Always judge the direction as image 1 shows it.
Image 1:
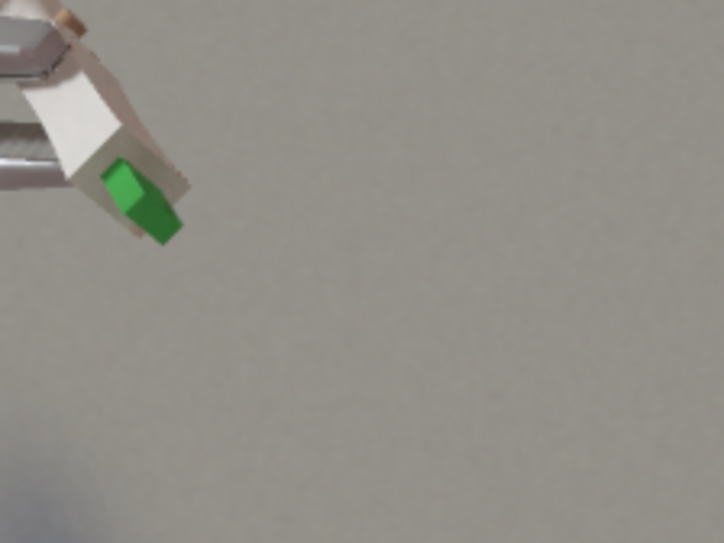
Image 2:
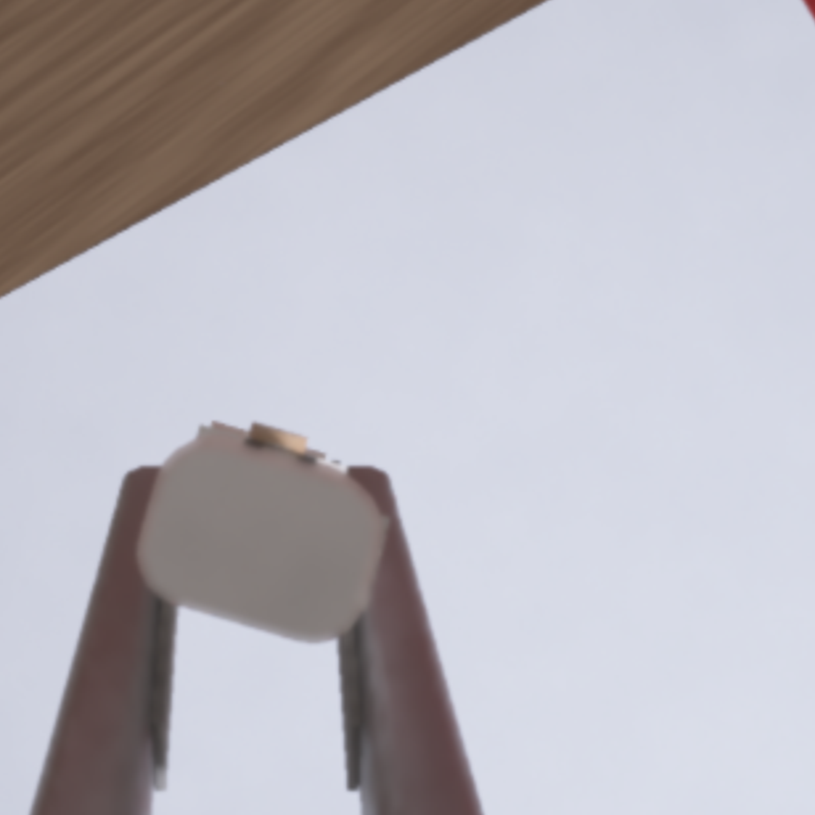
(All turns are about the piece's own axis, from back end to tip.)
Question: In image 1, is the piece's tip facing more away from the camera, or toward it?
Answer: Toward
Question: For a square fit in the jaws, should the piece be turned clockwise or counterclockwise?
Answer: Clockwise
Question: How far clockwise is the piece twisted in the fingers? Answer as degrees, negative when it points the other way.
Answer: -16
